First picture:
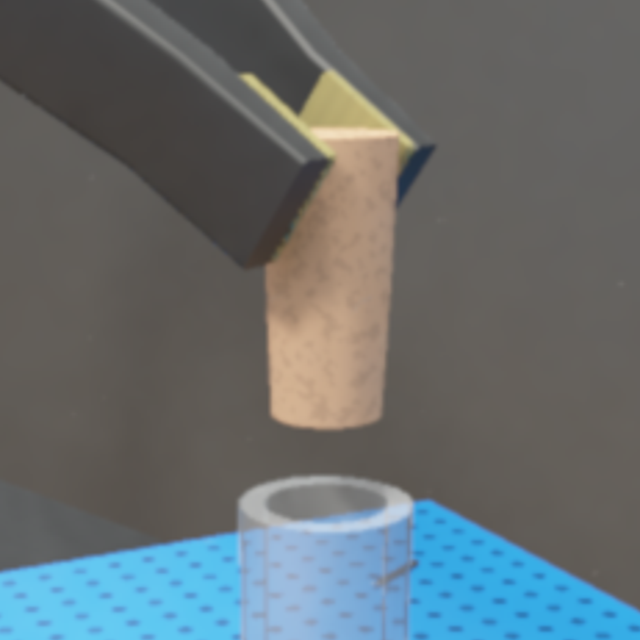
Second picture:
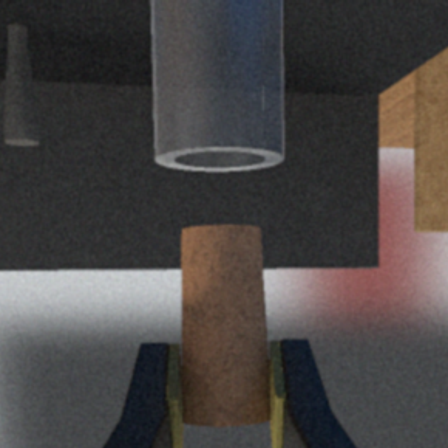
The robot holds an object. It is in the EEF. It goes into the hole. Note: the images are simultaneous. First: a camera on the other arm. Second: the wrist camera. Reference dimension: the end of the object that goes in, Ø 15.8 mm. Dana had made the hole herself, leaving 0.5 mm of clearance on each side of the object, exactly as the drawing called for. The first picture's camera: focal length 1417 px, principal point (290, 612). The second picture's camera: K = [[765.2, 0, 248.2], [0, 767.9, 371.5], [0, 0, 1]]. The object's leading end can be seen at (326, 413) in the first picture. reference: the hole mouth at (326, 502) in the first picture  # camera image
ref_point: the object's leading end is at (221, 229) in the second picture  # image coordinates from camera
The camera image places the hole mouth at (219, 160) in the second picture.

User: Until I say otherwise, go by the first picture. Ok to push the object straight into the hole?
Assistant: Yes. It's lined up and straight, so guide it straight in.
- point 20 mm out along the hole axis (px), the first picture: (327, 355)
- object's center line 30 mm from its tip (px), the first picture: (329, 175)
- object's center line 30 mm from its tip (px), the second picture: (226, 392)
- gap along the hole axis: 12.3 mm
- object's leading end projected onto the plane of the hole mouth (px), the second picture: (219, 160)
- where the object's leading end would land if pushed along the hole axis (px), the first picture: (325, 502)
